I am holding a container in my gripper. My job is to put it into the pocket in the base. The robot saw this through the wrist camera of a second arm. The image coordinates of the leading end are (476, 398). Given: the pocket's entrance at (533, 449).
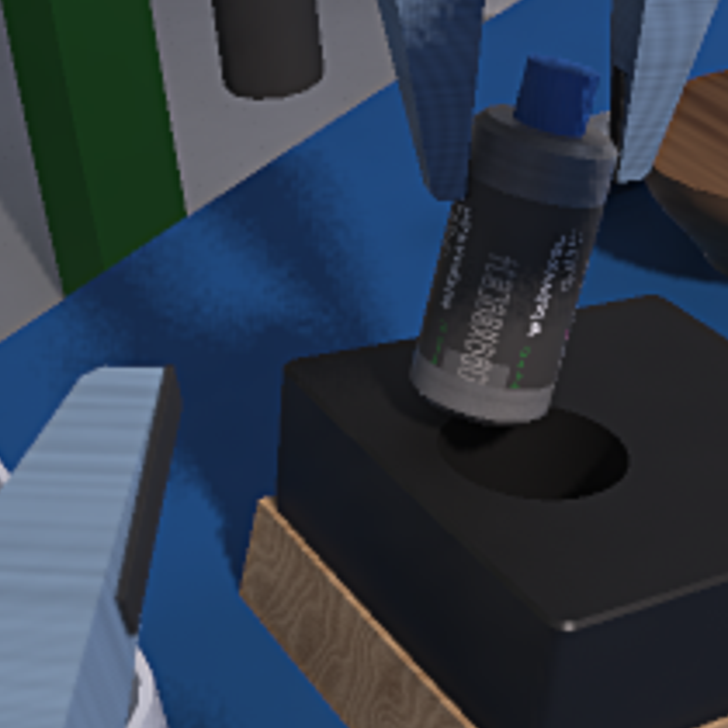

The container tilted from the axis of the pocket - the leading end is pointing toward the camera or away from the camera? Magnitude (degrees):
toward, 6°
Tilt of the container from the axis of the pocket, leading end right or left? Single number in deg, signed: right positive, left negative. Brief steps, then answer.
Leading end at (476, 398)
50 mm back along its center line: (537, 165)
If it were straight, that would be at (504, 167)
The difference has a component of 33.0 px right
At about 5.2 px/mm, that's 33.0 / 5.2 = 6.3 mm
Its tail end leans asin(6.3 / 50) = 7° that way, so its leading end points left
So: -7
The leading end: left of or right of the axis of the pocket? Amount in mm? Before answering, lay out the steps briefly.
Leading end at (476, 398), pocket at (533, 449)
Gap along the axis ≈ 4.9 mm
Pushed straight in, it lands at (474, 420)
Its miss has a component of 62.6 px left
Scale that way ≈ 4.98 px/mm
Offset = 62.6 / 4.98 = 12.6 mm
So: left, 12.6 mm
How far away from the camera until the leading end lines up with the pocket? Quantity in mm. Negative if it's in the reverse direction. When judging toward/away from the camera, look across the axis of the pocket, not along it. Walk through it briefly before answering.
Leading end at (476, 398), pocket at (533, 449)
Gap along the axis ≈ 4.9 mm
Pushed straight in, it lands at (474, 420)
Its miss has a component of 21.5 px away from the camera
Scale that way ≈ 2.41 px/mm
Offset = 21.5 / 2.41 = 8.9 mm
So: -8.9
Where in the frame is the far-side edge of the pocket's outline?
(537, 404)
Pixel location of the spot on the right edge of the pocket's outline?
(629, 460)
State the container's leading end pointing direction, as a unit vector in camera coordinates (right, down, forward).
[-0.25, 0.94, 0.23]
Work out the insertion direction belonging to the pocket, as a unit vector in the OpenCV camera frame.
[-0.12, 0.93, 0.34]
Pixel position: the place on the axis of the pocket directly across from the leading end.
(536, 427)
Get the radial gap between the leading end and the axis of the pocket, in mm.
15.4 mm
